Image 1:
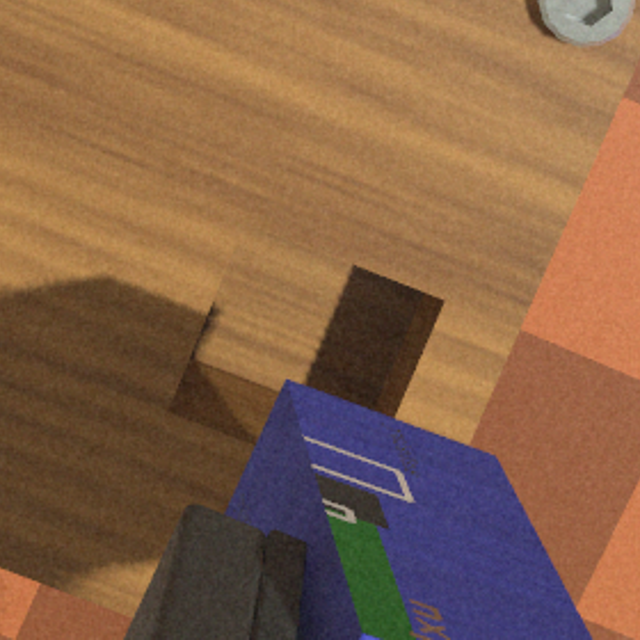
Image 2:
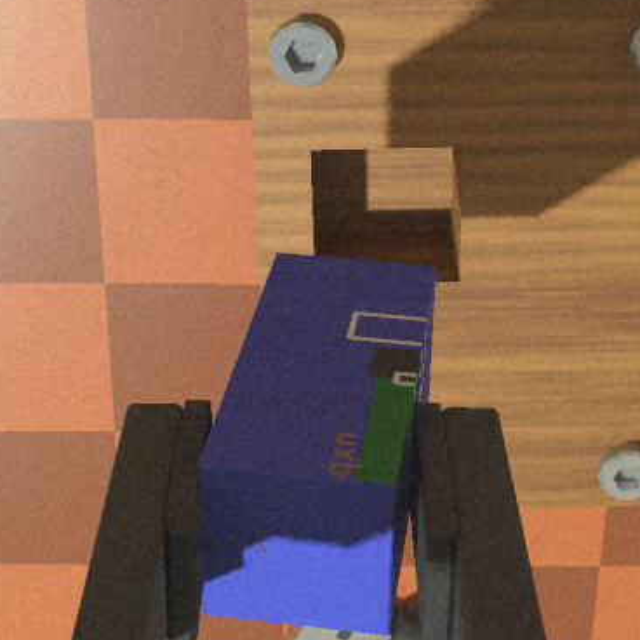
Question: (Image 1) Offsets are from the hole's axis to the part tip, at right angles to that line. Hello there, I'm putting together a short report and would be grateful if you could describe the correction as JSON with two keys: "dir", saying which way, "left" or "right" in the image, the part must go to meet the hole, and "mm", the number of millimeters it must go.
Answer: {"dir": "left", "mm": 4}
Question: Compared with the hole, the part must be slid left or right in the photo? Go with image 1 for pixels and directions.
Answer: Left
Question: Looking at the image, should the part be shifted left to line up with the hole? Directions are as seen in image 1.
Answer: Yes
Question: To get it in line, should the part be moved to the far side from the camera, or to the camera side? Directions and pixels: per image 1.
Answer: To the camera side, 1 mm.
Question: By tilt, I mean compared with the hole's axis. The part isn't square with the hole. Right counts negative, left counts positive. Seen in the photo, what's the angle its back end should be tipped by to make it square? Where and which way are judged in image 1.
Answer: 9°
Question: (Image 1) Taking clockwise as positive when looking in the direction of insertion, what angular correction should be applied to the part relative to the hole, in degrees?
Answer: -2°
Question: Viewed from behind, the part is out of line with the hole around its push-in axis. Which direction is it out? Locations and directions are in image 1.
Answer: Clockwise
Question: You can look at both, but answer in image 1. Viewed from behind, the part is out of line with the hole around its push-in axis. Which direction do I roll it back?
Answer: Counterclockwise
